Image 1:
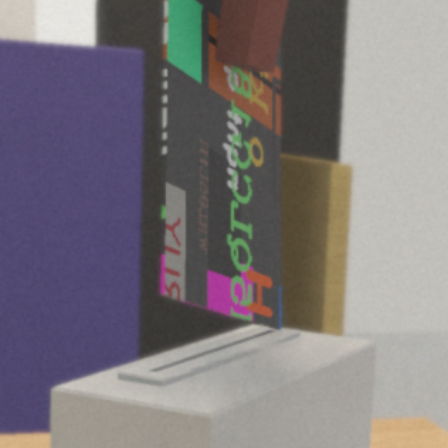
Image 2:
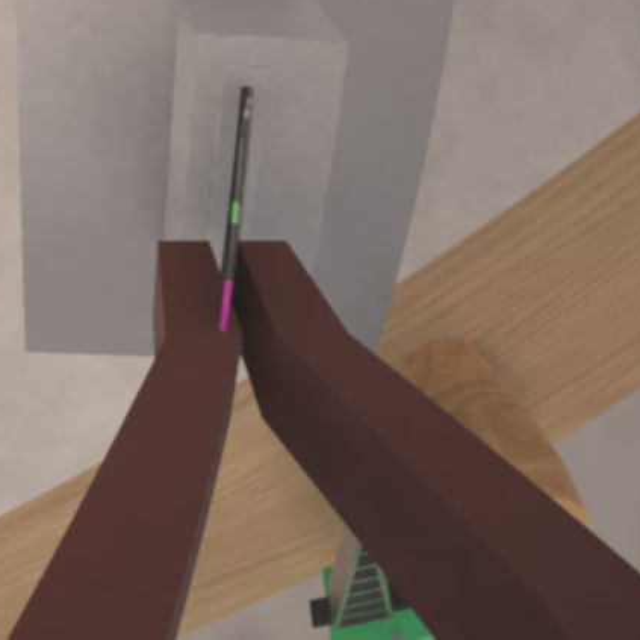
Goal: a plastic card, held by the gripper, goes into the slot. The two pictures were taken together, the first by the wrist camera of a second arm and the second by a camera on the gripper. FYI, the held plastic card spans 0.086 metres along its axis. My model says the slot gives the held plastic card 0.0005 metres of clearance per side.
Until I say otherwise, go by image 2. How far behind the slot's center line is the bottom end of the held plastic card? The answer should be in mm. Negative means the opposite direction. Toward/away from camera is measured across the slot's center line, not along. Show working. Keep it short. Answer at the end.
Image 2: tip at [242, 203], slot at [233, 194]
Image 1: tip at [227, 314], slot at [219, 348]
Let g be the gap along the axis, d the offset away from image 2's camera, and s the offset to the right in image 2
s ≈ 1.3 mm
In image 2 it looks 2.5 mm out along the axis: 0.49 g + 0.87 d - 0.01 s = 2.5
In image 1 it looks 7.8 mm out along the axis: 0.98 g - 0.21 d - 0.04 s = 7.8
Solving: g = 7.7 mm, d = -1.4 mm
Final answer: -1.4
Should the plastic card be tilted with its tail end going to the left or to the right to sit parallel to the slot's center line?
right
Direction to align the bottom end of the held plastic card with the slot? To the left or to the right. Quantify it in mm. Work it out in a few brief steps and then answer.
Tip at [242, 203], slot at [233, 194]
Gap along the axis ≈ 7.7 mm
Pushed straight in, it lands at [237, 187]
Its miss has a component of 5.6 px to the right
Scale that way ≈ 4.17 px/mm
Offset = 5.6 / 4.17 = 1.3 mm
Final answer: 1.3 mm left
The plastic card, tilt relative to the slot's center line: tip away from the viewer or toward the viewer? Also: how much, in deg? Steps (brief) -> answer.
If it were straight, the plastic card would be seen about 30° from end-on
It's seen about 12° from end-on
Its tail end leans 30 - 12 = 18° toward the viewer, so its tip points away from the viewer
Final answer: 18° away
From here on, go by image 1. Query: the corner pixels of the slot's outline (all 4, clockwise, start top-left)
[149, 370], [269, 330], [276, 330], [157, 371]
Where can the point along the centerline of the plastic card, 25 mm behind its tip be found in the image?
[227, 206]
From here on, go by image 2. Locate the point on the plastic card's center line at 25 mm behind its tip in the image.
[238, 229]
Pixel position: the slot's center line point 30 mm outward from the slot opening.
[251, 263]
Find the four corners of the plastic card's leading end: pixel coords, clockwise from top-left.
[249, 92], [253, 92], [232, 308], [229, 308]
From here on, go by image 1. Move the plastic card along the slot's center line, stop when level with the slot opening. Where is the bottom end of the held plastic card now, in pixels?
[226, 347]
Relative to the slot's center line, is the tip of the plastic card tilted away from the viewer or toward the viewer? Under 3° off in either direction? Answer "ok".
toward
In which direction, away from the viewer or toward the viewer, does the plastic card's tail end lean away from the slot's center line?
away
